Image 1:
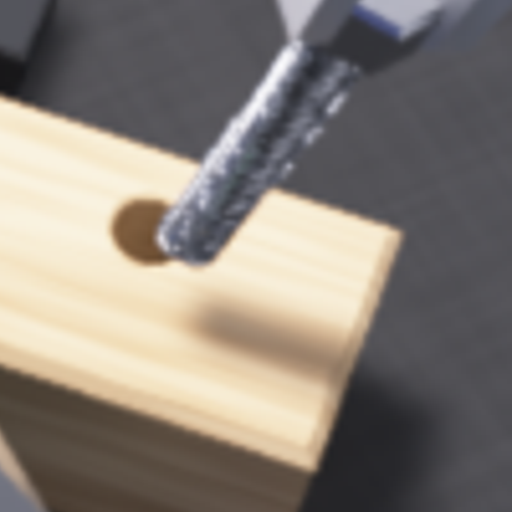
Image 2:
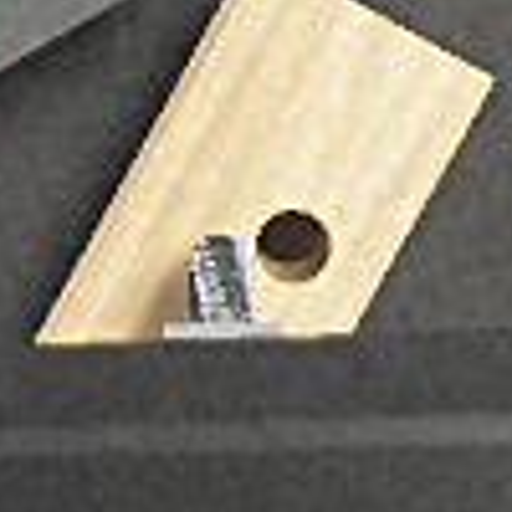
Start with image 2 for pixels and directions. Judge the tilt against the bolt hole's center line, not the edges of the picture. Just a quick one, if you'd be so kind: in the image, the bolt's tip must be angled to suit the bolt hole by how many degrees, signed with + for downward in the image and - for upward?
+16°
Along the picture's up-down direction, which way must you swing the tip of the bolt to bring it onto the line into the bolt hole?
Downward
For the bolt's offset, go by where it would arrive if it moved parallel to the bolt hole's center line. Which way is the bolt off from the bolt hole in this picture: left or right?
left
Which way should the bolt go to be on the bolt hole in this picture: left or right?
right
